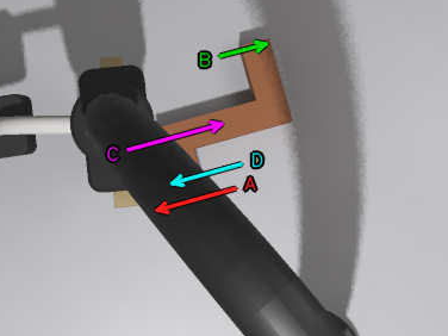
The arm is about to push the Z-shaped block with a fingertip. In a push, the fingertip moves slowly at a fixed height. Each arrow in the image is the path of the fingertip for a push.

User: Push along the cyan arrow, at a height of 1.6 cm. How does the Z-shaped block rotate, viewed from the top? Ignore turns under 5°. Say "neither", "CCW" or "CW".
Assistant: CW
